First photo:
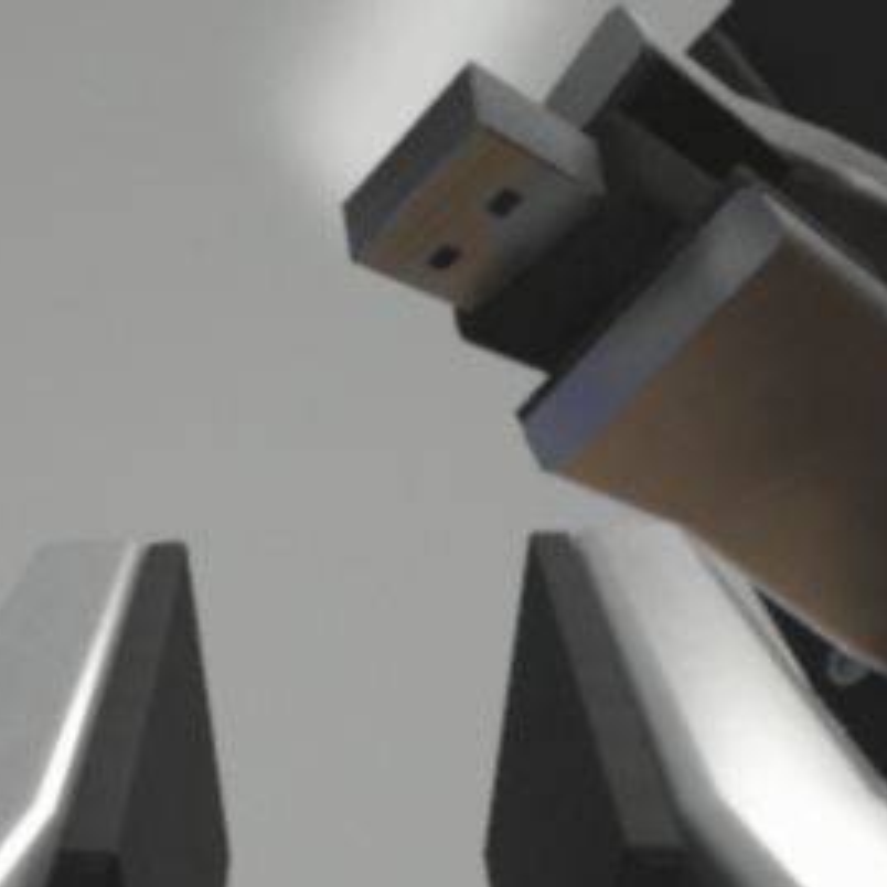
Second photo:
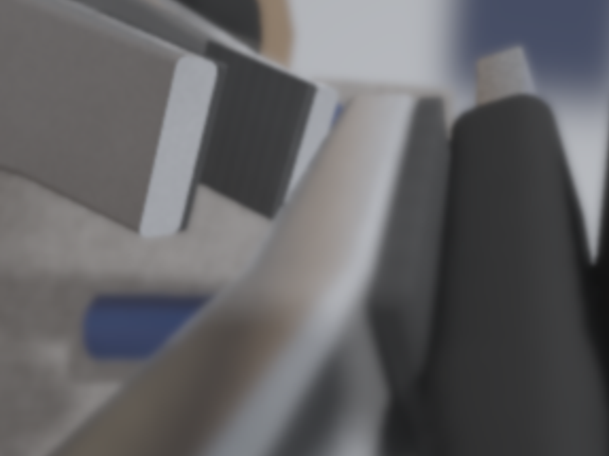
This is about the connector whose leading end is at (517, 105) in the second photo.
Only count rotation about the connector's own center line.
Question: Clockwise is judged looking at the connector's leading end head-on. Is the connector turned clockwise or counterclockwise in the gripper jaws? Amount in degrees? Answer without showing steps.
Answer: 16° clockwise
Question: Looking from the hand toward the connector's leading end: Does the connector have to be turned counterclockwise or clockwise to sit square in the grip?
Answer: Clockwise
